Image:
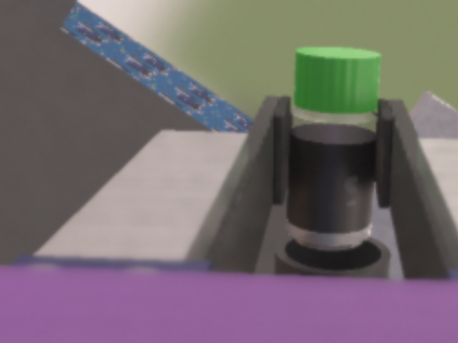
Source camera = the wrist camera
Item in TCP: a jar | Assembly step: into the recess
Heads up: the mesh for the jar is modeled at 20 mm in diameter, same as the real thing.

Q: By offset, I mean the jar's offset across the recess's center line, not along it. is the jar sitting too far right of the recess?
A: no
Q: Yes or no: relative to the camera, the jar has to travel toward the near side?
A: No
